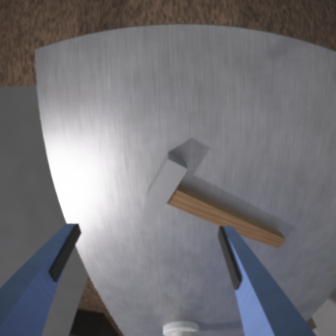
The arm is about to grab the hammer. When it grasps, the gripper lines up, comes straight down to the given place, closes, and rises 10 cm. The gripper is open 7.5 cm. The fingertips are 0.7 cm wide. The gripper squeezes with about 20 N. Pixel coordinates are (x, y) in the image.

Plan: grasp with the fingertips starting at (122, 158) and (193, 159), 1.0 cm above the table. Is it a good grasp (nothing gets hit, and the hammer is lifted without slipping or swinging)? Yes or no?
No
